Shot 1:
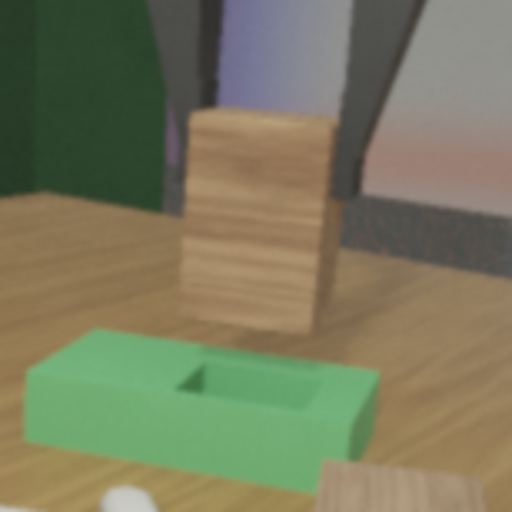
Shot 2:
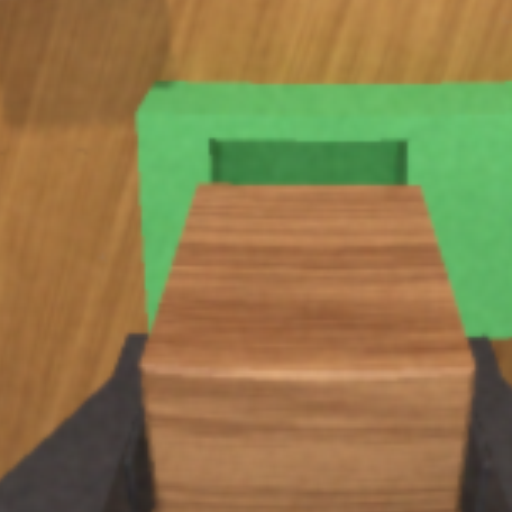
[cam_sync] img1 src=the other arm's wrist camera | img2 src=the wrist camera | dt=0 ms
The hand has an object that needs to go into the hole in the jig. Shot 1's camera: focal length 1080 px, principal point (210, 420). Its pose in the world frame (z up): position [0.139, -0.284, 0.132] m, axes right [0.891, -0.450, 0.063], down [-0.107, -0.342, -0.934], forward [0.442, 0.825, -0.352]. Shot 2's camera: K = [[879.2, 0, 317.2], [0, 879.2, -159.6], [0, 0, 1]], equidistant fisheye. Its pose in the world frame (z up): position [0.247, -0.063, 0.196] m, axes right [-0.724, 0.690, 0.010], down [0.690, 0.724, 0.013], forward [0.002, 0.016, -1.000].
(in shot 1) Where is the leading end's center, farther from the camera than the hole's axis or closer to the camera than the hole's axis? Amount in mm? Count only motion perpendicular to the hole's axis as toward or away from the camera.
0.1 mm closer

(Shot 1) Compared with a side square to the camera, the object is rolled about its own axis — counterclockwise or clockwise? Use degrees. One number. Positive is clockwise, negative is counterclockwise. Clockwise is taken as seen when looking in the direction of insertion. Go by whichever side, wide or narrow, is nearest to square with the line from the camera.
+14
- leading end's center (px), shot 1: (257, 316)
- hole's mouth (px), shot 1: (251, 385)
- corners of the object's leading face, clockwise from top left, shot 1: (182, 318), (211, 297), (328, 313), (308, 337)
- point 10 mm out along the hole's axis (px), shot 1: (254, 354)
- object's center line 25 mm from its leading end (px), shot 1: (264, 235)
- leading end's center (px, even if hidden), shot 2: (308, 260)
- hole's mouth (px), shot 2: (308, 211)
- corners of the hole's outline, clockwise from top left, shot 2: (209, 138), (408, 140), (402, 276), (213, 275)
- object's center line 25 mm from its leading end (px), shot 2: (307, 330)
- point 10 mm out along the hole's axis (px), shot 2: (308, 232)
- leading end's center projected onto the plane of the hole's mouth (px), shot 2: (308, 211)
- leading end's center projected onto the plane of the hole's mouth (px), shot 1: (251, 385)
